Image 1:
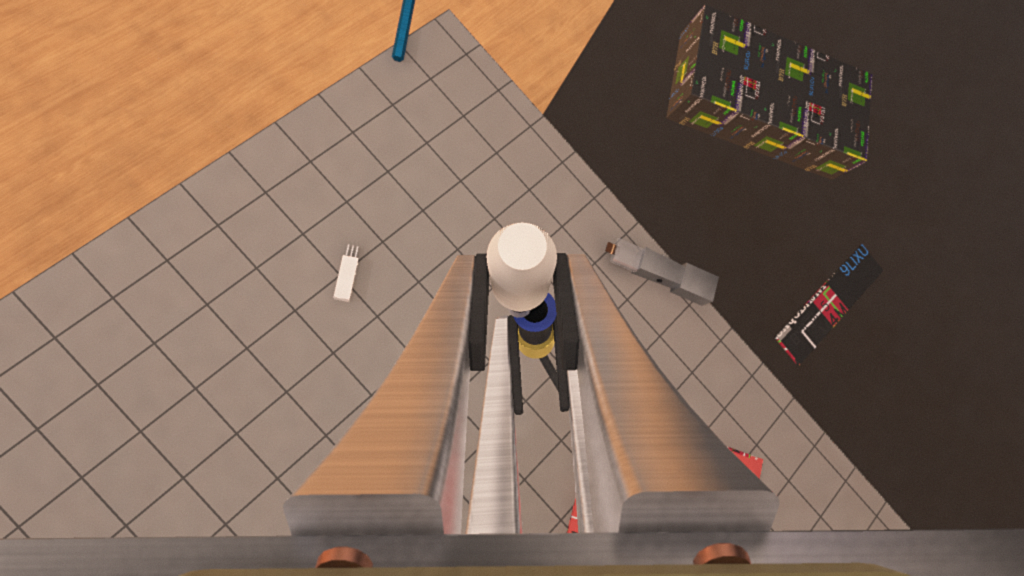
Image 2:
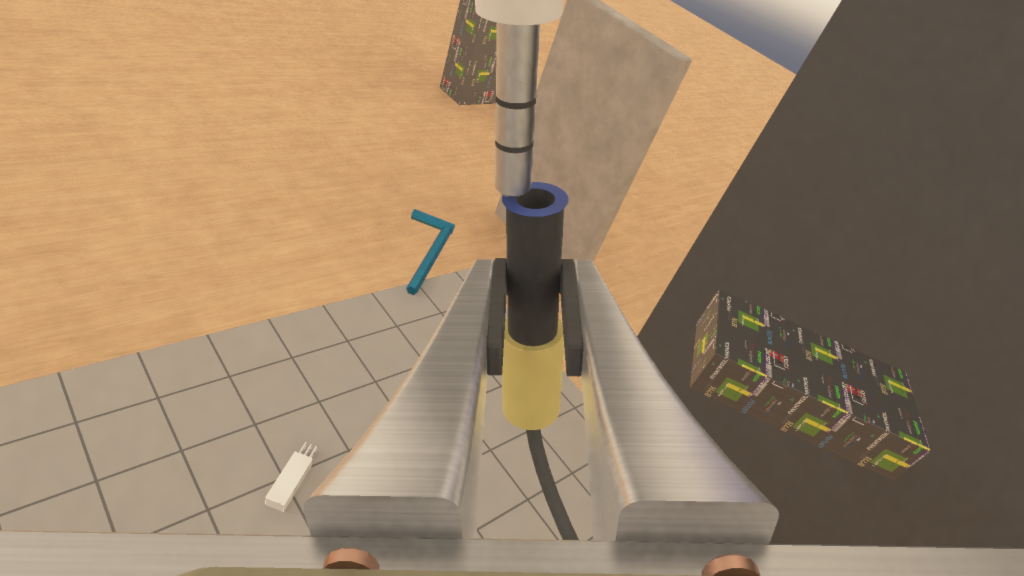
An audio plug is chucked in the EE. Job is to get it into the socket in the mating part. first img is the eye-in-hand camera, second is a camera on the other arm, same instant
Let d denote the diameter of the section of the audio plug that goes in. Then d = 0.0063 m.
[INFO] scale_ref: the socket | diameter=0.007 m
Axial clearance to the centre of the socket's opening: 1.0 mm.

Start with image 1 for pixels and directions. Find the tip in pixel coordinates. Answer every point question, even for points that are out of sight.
[519, 306]
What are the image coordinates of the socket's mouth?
[534, 309]
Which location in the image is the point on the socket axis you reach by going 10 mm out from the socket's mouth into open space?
[534, 302]
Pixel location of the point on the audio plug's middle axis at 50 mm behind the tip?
[521, 259]
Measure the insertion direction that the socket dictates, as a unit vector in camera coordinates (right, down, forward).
[0.04, 0.21, 0.98]
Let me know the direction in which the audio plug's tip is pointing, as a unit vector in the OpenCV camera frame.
[0.00, 0.19, 0.98]
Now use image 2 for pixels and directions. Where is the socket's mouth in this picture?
[535, 198]
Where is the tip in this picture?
[512, 190]
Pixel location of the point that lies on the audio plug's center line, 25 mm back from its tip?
[517, 46]
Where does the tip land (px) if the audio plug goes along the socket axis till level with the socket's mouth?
[512, 195]
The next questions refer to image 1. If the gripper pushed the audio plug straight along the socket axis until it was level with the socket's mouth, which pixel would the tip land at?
[519, 306]
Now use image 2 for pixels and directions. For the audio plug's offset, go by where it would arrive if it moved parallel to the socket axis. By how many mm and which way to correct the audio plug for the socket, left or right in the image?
4 mm right
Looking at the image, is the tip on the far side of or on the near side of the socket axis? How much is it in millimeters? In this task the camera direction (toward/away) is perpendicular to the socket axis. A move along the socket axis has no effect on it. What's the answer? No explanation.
Far side, 1 mm
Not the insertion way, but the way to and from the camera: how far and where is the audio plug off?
1 mm too far from the camera
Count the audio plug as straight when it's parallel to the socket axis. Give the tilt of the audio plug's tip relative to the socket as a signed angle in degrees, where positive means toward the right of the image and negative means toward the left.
-2°
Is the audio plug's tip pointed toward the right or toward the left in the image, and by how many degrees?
Toward the left, 2°
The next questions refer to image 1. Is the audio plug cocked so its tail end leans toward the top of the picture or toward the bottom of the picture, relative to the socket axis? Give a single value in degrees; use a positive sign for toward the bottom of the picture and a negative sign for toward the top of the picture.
1
